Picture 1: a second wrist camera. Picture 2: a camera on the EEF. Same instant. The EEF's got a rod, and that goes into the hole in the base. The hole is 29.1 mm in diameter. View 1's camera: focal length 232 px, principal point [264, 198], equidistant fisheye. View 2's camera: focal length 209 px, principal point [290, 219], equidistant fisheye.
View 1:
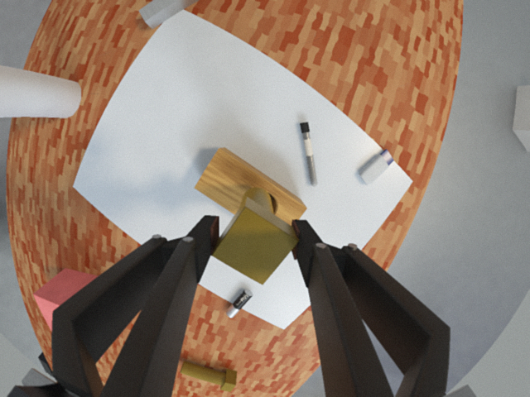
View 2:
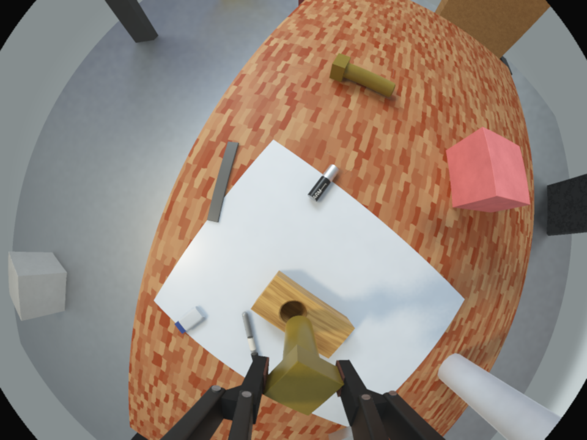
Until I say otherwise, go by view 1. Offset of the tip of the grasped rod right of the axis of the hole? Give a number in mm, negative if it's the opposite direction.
-6
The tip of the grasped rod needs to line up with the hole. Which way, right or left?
right
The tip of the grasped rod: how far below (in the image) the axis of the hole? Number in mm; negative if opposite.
-9
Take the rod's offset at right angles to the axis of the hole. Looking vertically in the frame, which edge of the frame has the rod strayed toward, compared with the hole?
The top edge
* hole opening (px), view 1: [262, 205]
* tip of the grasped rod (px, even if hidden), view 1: [256, 201]
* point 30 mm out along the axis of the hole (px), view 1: [262, 214]
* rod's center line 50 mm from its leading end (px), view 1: [255, 217]
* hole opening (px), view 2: [293, 313]
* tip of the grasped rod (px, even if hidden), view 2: [298, 327]
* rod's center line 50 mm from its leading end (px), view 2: [300, 350]
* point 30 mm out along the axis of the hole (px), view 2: [293, 324]
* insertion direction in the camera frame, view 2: [0.01, 0.10, 0.99]
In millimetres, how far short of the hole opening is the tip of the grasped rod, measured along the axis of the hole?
Unclear at this size: about 11 to 36 mm. A closer look would help.
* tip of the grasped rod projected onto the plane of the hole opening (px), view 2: [298, 321]
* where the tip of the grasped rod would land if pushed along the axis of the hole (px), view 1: [256, 197]
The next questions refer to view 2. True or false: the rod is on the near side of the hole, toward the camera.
False
